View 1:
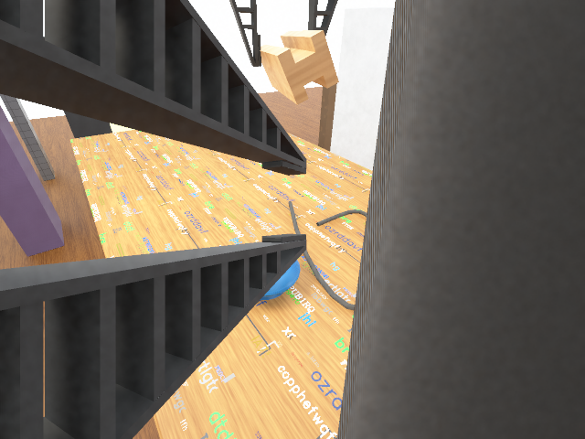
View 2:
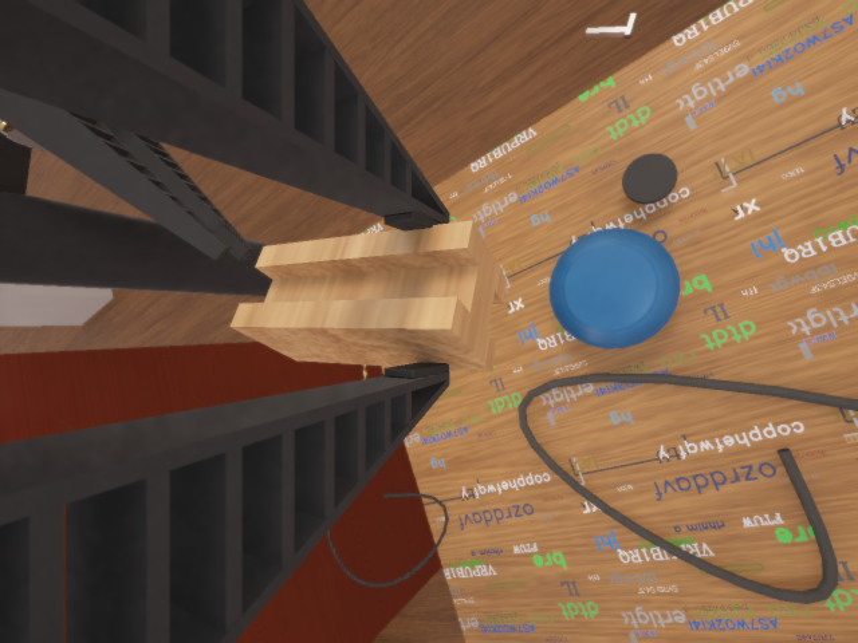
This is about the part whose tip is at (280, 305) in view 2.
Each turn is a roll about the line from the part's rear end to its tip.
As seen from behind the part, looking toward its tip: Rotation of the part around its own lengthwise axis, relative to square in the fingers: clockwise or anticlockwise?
clockwise

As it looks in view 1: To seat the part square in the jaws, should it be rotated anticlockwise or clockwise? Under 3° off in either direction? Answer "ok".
clockwise

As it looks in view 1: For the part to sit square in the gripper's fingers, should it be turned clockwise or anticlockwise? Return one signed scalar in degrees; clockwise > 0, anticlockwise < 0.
25

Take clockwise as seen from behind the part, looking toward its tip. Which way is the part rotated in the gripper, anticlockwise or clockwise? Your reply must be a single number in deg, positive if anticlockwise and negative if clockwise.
-25
